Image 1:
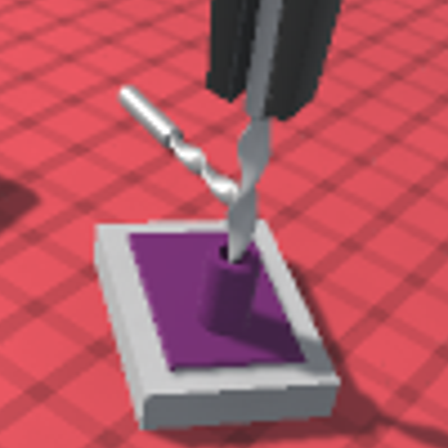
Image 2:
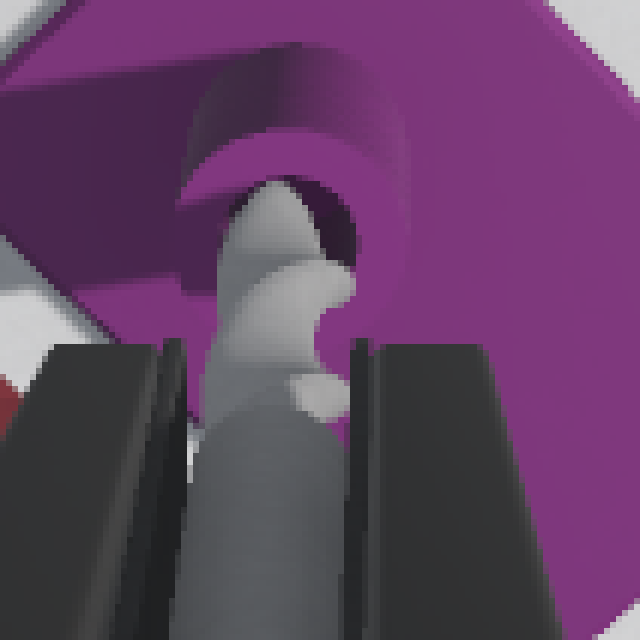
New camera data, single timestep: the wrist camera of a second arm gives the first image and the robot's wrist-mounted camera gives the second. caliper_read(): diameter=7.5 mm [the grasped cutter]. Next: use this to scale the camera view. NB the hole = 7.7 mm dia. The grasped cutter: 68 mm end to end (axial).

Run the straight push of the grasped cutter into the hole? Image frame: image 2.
Yes. It's lined up and straight, so guide it straight in.
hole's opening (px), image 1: [235, 253]
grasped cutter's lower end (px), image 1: [235, 253]
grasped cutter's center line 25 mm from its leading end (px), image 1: [251, 162]
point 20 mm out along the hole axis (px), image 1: [248, 182]
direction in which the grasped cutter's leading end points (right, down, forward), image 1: [-0.05, 0.76, 0.65]
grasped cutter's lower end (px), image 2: [288, 243]
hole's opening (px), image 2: [288, 242]
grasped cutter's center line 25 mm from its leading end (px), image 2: [277, 387]
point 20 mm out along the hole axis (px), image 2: [277, 356]
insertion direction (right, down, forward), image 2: [0.00, -0.31, 0.95]
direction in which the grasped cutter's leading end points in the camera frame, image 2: [-0.01, -0.31, 0.95]
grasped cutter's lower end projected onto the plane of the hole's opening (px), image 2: [288, 242]
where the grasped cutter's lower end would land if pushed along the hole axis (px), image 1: [235, 253]
